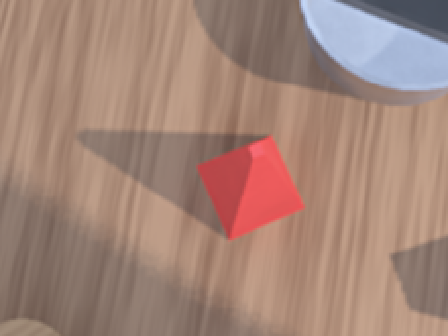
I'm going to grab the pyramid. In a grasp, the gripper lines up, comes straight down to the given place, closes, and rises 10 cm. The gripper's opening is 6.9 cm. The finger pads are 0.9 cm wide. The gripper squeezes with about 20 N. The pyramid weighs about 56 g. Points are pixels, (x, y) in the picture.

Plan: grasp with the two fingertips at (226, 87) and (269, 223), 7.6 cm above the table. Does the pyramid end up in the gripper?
Yes.
